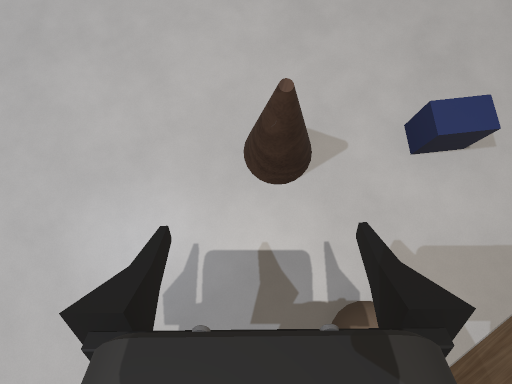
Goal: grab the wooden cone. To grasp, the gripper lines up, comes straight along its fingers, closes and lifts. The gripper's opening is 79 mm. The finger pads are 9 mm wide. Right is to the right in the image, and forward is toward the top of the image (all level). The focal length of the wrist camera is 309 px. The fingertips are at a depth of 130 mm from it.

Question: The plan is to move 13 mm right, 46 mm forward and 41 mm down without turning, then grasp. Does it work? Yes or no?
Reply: No
